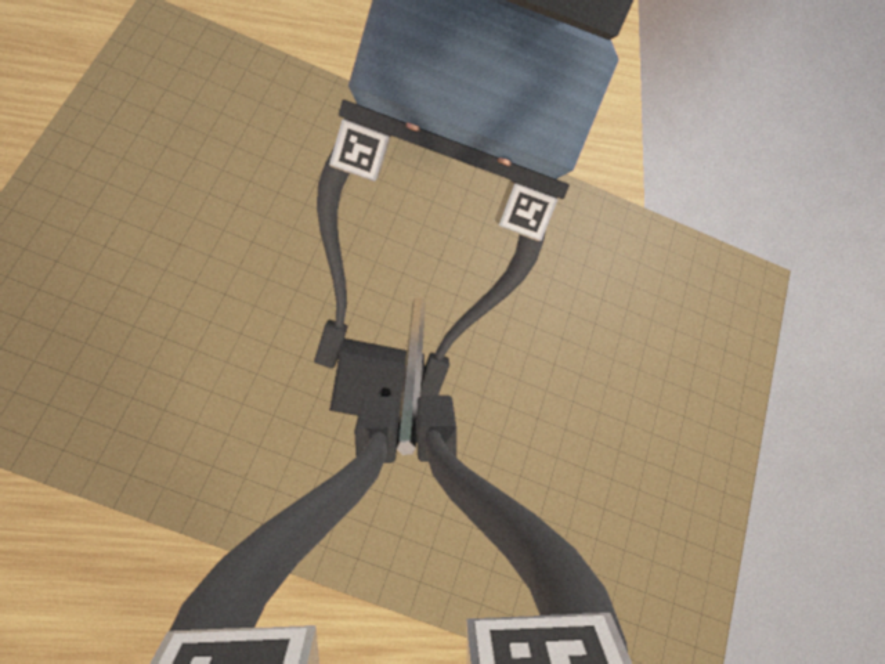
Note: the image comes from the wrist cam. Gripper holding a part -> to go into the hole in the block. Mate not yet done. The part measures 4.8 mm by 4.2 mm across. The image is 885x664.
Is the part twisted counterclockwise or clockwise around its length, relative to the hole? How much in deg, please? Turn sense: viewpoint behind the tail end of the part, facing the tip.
Unclear from this view: probably between 10 degrees counterclockwise and 41 degrees counterclockwise. I'd look again from closer, or from another side.
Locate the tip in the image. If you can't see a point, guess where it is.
(419, 302)
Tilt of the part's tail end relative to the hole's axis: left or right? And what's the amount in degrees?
0 degrees
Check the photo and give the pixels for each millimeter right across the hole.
2.5
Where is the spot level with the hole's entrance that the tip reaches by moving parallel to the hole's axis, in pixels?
(419, 289)
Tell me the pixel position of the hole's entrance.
(385, 393)
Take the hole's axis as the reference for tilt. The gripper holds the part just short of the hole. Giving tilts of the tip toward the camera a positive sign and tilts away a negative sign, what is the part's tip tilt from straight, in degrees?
+7°
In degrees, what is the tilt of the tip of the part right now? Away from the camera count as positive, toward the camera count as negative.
-7°
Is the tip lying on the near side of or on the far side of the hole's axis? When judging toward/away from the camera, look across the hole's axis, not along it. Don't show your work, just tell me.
near side
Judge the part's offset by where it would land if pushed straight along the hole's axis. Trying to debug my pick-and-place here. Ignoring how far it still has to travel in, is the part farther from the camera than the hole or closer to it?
Closer
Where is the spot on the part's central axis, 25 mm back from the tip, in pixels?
(416, 336)
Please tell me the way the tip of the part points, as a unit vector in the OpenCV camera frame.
[0.00, -0.47, 0.88]
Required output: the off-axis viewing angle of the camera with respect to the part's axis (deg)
25
